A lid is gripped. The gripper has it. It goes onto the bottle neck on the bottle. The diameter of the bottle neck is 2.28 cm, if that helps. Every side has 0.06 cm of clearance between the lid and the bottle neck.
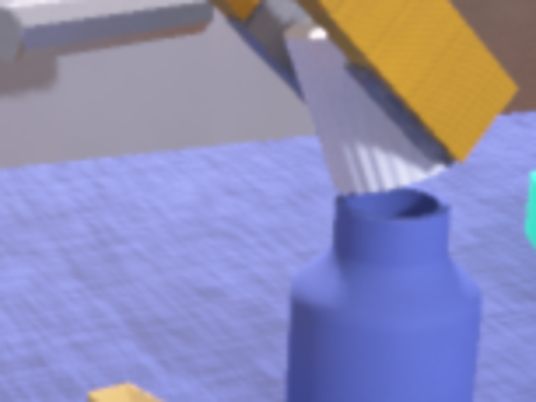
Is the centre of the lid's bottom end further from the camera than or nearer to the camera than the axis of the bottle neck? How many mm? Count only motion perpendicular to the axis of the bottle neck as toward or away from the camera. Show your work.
Lower end at (401, 163), bottle neck at (393, 201)
Gap along the axis ≈ 8.4 mm
Pushed straight on, it lands at (398, 204)
Its miss has a component of 3.4 px nearer to the camera
Scale that way ≈ 1.67 px/mm
Offset = 3.4 / 1.67 = 2.0 mm
=> Nearer, 2.0 mm
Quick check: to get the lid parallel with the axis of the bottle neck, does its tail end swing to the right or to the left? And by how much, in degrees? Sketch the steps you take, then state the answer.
Lower end at (401, 163)
10 mm back along its center line: (386, 115)
If it were straight, that would be at (405, 113)
The difference has a component of 18.4 px to the left
At about 5.29 px/mm, that's 18.4 / 5.29 = 3.5 mm
Its tail end leans asin(3.5 / 10) = 20° that way, so its lower end points to the right
=> Right, 20°
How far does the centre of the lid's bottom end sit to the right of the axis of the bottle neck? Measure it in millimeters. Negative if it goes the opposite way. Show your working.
Lower end at (401, 163), bottle neck at (393, 201)
Gap along the axis ≈ 8.4 mm
Pushed straight on, it lands at (398, 204)
Its miss has a component of 5.7 px to the right
Scale that way ≈ 5.15 px/mm
Offset = 5.7 / 5.15 = 1.1 mm
=> 1.1
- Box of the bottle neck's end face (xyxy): [337, 183, 448, 220]
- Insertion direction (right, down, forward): [-0.06, 0.92, 0.38]
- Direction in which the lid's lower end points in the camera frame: [0.29, 0.89, 0.36]
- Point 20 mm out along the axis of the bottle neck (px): (400, 101)
